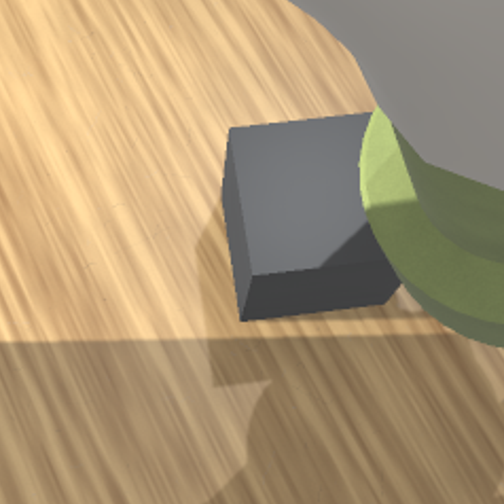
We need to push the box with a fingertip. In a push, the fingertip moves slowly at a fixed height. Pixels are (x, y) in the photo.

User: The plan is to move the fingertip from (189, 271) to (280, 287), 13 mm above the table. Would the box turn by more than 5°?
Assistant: Yes.

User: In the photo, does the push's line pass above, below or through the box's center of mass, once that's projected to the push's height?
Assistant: Below it

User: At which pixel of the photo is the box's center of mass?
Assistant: (311, 221)
